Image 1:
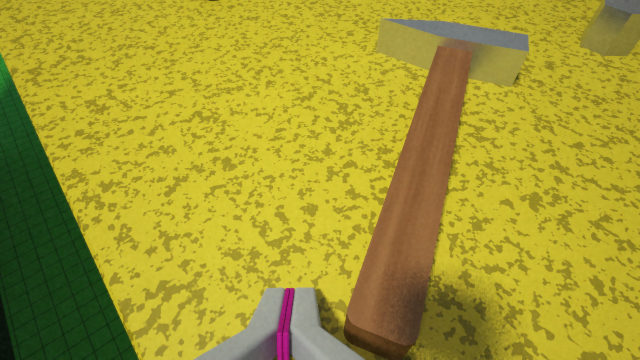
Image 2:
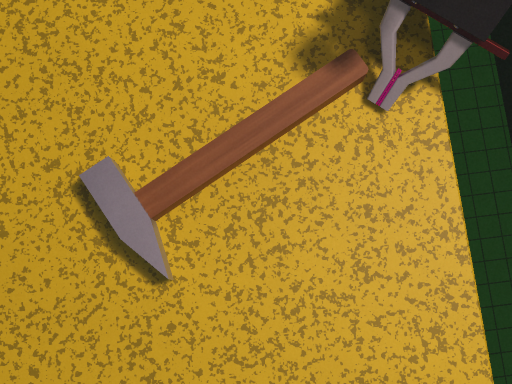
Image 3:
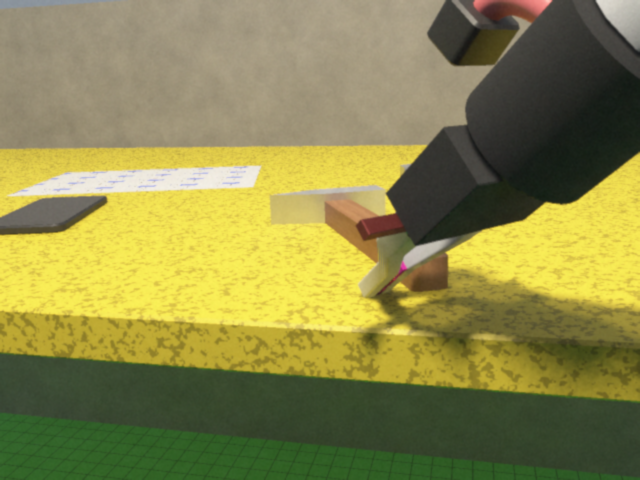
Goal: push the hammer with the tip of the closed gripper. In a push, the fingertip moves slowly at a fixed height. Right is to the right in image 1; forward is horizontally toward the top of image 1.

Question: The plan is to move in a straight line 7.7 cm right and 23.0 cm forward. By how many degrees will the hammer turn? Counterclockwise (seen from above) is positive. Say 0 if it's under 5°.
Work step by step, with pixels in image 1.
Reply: The push goes from (290, 299) to (396, 33).
In image 1, it goes mostly up.
The center of mass is at (456, 59). Projected to the push's height, it's at (452, 70).
The push's line passes left of the center of mass.
Pushing up, left of the center of mass, turns it clockwise.
Answer: -30
